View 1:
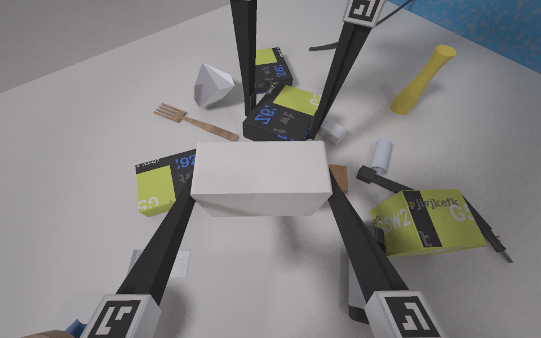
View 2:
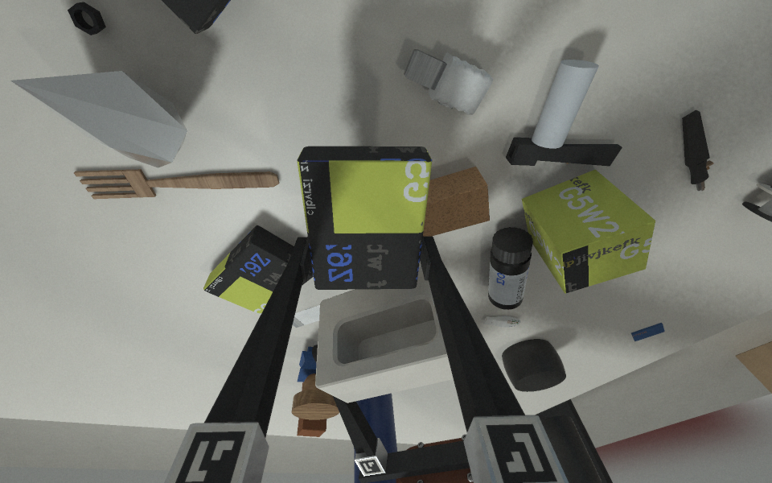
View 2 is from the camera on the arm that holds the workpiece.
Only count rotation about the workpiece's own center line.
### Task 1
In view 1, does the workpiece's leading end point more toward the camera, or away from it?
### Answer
toward
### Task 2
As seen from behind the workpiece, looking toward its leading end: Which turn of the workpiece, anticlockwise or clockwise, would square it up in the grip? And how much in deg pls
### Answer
0.0 degrees
